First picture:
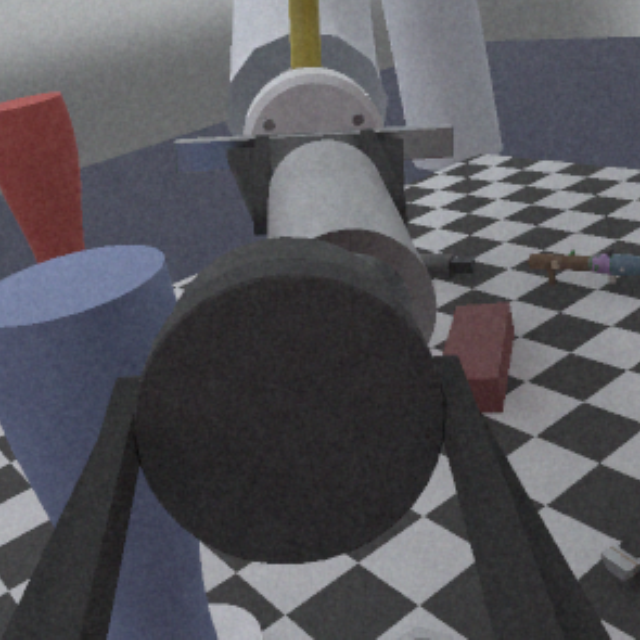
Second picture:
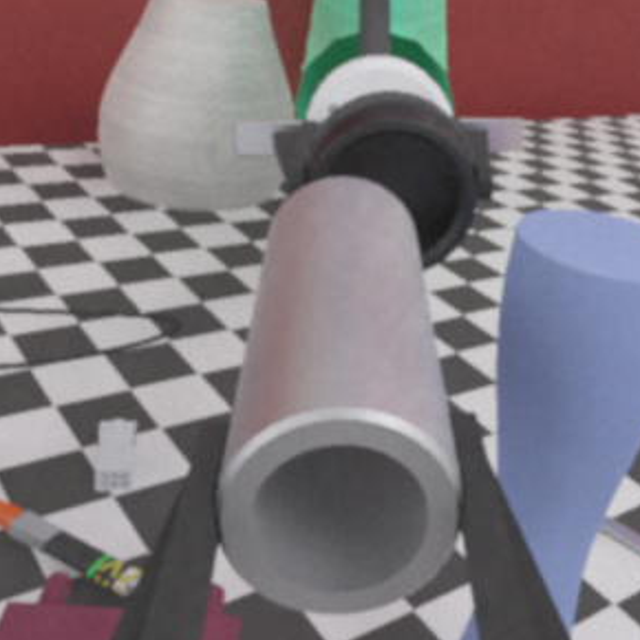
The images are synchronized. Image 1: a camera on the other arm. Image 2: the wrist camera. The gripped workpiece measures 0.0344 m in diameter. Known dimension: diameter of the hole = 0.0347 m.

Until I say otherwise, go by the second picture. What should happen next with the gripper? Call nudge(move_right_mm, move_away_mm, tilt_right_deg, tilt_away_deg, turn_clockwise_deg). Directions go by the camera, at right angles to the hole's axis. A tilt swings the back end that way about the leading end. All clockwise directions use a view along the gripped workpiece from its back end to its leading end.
nudge(12.9, -1.4, 0, 0, 0)
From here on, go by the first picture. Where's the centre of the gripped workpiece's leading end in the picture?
(351, 311)
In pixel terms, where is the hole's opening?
(288, 356)
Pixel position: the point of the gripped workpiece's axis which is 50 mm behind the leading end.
(335, 237)
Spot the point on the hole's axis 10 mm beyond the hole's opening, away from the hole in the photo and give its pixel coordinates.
(287, 333)
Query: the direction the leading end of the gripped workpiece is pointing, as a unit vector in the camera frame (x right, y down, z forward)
[0.06, 0.17, -0.98]
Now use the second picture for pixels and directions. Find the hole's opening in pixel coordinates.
(393, 201)
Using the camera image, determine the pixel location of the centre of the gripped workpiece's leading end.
(342, 247)
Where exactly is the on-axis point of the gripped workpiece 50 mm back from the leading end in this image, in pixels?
(341, 359)
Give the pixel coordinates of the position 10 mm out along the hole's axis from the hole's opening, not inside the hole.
(395, 216)
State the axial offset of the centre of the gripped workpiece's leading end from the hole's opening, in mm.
23.4 mm
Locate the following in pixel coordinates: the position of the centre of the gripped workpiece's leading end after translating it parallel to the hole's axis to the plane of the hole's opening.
(342, 209)
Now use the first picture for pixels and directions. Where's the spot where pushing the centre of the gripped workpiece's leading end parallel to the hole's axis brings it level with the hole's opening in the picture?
(362, 362)
